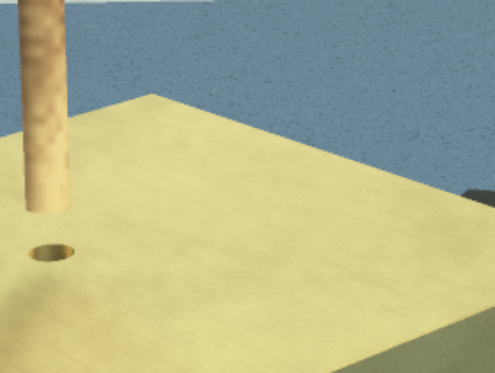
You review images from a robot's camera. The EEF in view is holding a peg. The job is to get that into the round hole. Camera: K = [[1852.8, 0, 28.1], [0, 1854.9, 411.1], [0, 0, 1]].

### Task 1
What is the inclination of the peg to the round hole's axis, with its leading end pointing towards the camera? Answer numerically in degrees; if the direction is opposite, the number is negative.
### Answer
8
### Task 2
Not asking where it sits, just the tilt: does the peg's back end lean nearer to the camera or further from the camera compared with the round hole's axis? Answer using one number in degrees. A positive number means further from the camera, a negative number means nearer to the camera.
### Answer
8
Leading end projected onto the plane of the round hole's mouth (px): [51, 253]
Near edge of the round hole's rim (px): [52, 261]
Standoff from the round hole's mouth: 9.1 mm
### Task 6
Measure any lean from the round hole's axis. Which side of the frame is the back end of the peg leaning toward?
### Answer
Right
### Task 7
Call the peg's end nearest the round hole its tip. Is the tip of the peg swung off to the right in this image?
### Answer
No.
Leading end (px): [48, 208]
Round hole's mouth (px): [51, 252]
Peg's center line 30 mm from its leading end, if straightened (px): [36, 50]
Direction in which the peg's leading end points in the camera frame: [0.04, 0.94, 0.33]
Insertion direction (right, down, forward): [0.07, 0.89, 0.45]
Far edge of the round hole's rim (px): [50, 244]
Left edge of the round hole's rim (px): [28, 254]
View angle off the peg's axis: 77°
